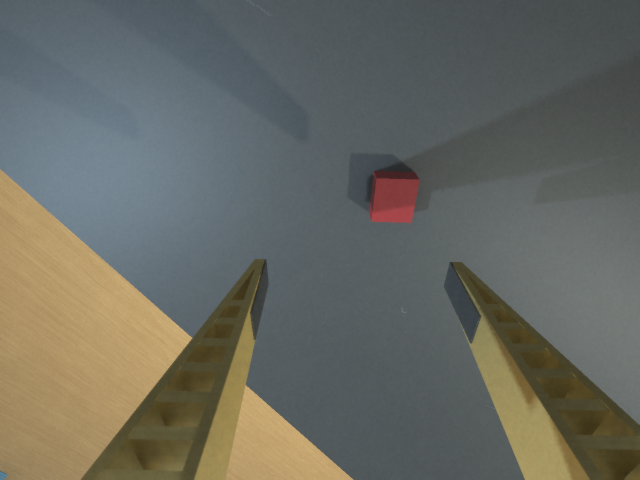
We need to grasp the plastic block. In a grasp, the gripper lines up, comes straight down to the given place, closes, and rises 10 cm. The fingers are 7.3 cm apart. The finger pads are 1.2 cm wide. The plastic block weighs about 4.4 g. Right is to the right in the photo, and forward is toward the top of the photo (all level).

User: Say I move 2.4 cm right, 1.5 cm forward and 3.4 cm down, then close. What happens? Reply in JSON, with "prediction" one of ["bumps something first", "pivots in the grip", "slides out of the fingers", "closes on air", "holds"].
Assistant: {"prediction": "closes on air"}
